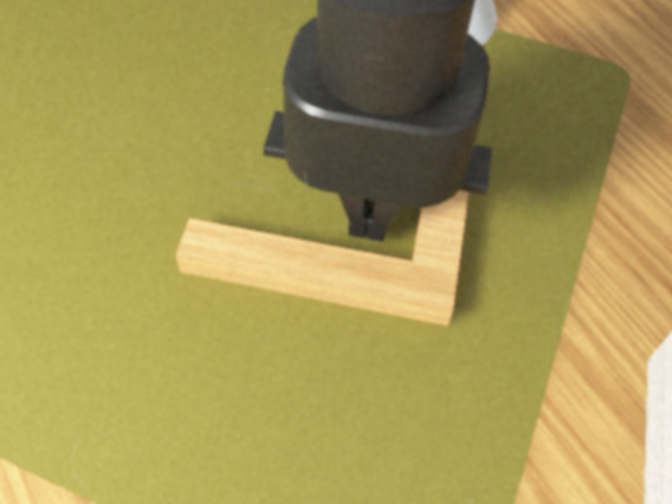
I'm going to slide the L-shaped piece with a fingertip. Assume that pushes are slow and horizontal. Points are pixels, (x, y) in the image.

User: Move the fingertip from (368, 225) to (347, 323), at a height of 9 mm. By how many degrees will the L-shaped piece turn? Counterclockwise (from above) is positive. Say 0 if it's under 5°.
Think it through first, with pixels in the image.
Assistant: In the image, it goes mostly down.
The center of mass is at (365, 245).
The push's line passes through the center of mass.
Pushing down, through the center of mass, slides it with almost no turn.
Answer: 0
